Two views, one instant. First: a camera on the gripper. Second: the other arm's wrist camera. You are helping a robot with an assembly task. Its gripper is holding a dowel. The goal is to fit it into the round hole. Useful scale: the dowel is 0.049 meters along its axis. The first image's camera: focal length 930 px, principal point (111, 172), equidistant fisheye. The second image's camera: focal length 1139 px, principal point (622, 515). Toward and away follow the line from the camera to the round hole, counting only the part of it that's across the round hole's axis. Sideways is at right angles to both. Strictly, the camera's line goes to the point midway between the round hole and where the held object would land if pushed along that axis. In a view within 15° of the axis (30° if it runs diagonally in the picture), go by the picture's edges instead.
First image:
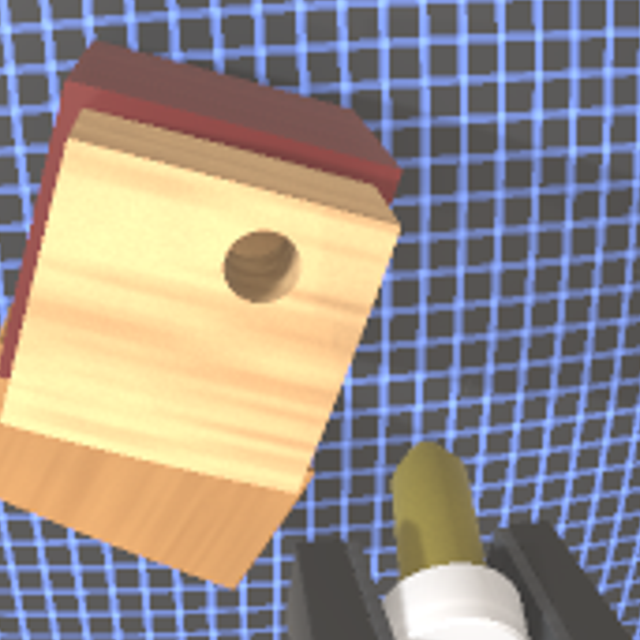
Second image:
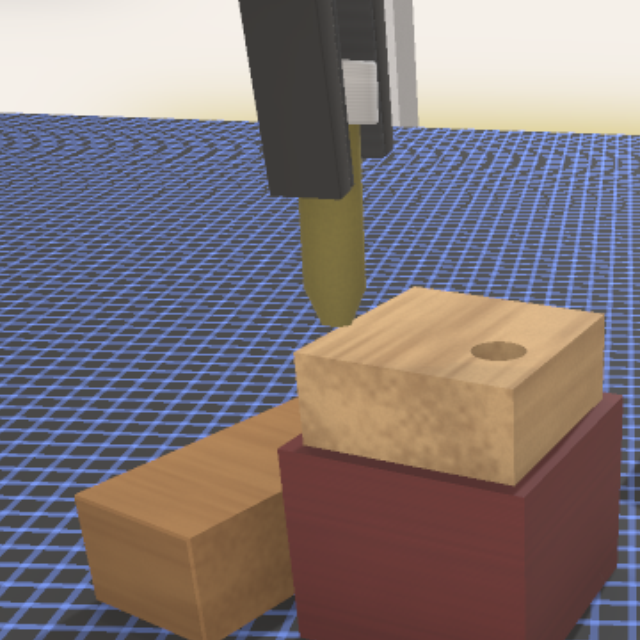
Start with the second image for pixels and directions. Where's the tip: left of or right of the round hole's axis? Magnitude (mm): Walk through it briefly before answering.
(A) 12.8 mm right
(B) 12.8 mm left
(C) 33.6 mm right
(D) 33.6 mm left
Tip at (336, 324), round hole at (498, 351)
Gap along the axis ≈ 13.7 mm
Pushed straight in, it lands at (342, 387)
Its miss has a component of 157.9 px left
Scale that way ≈ 4.7 px/mm
Offset = 157.9 / 4.7 = 33.6 mm
Answer: D
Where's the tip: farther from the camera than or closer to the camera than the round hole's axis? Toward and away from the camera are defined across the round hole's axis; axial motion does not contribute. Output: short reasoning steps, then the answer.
The second image: tip at (336, 324), round hole at (498, 351)
The first image: tip at (425, 456), round hole at (262, 267)
Let g be the gap along the axis, d the offset away from the second image's camera, and s the offset to the right in the second image
s ≈ -33.6 mm
In the second image it looks 5.4 mm out along the axis: 0.94 g + 0.34 d + 0.02 s = 5.4
In the first image it looks 20.1 mm across the axis (right is positive): -1.0 d - 0.02 s = 20.1
Solving: g = 13.5 mm, d = -19.4 mm
Answer: closer
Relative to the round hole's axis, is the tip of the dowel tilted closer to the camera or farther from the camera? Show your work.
Tip at (336, 324)
20 mm back along its center line: (331, 221)
If it were straight, that would be at (327, 224)
The difference has a component of 3.4 px farther from the camera
At about 1.3 px/mm, that's 3.4 / 1.3 = 2.6 mm
Its back end leans asin(2.6 / 20) = 7° that way, so its tip points closer to the camera
Answer: closer
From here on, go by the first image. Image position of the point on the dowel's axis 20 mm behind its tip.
(436, 531)
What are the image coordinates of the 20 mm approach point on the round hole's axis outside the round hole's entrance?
(273, 320)
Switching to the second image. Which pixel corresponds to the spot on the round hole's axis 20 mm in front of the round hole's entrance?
(497, 263)
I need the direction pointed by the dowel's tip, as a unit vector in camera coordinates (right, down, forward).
[-0.04, 0.94, 0.35]
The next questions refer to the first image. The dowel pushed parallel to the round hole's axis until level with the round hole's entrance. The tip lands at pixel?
(408, 413)
